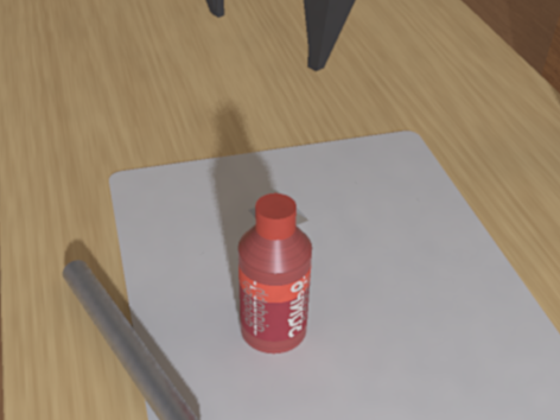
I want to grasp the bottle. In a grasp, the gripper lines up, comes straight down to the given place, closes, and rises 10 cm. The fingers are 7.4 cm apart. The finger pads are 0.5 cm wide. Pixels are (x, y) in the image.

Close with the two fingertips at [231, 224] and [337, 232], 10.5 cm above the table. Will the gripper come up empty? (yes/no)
no
